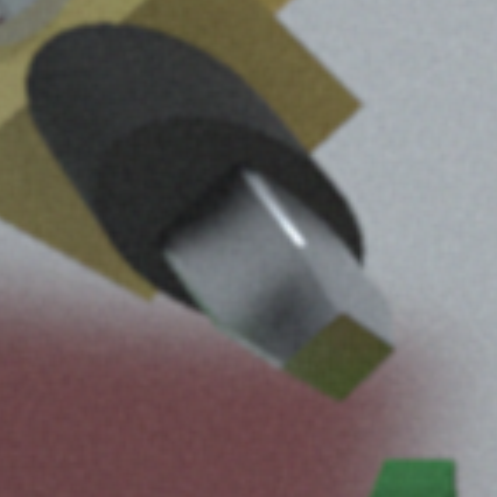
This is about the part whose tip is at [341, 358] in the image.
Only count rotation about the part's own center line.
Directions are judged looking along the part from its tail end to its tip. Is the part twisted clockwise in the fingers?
yes
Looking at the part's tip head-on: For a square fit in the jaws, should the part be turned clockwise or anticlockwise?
clockwise
